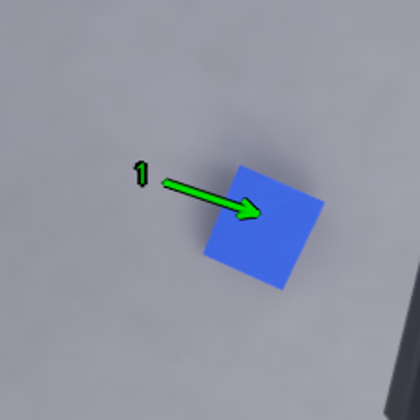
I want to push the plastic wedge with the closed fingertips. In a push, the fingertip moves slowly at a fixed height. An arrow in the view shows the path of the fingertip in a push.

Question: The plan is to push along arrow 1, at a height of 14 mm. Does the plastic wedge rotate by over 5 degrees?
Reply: No.
